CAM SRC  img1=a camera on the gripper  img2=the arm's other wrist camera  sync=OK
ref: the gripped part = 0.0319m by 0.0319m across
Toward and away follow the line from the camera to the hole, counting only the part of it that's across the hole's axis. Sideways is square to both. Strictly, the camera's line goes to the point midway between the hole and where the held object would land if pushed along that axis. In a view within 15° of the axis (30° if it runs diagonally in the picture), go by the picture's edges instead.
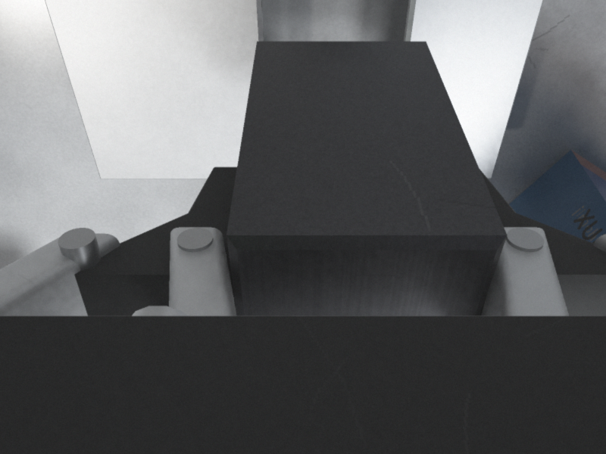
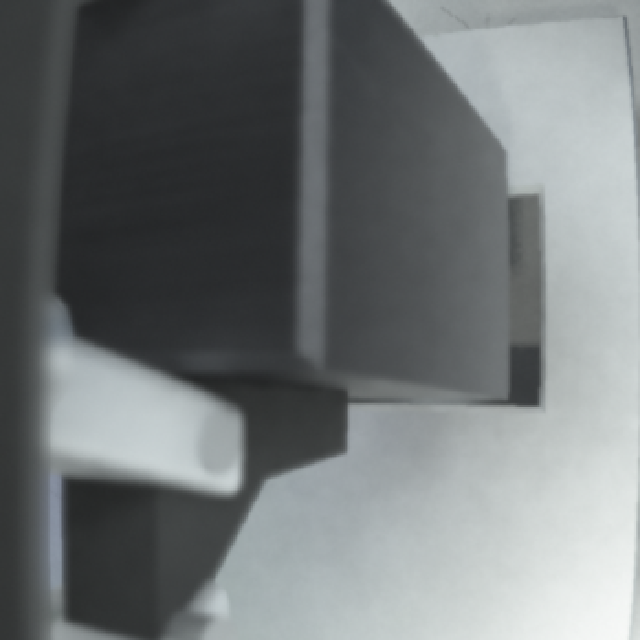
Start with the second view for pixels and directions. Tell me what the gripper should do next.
It's lined up and straight, so guide it straight in.
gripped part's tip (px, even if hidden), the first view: [337, 113]
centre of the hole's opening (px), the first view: [333, 71]
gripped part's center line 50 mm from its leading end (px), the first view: [354, 293]
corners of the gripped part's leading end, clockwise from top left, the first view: [263, 44], [417, 44], [399, 170], [270, 170]
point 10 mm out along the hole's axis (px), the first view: [335, 91]
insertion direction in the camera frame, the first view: [0.00, -0.67, 0.75]
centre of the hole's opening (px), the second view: [435, 299]
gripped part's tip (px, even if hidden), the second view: [393, 278]
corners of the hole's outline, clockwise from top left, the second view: [340, 205], [537, 190], [538, 406], [337, 403]
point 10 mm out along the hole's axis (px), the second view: [414, 289]
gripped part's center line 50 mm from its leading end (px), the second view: [174, 180]
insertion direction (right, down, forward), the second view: [0.45, -0.01, 0.89]
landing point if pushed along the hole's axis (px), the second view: [436, 299]
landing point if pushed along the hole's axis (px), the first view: [333, 72]
